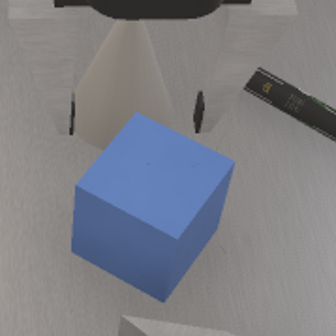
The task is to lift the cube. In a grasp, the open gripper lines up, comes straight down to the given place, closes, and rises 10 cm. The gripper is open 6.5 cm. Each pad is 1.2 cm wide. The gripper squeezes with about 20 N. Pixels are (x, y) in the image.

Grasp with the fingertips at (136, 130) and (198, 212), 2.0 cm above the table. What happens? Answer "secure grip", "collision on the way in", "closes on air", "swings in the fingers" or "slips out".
collision on the way in
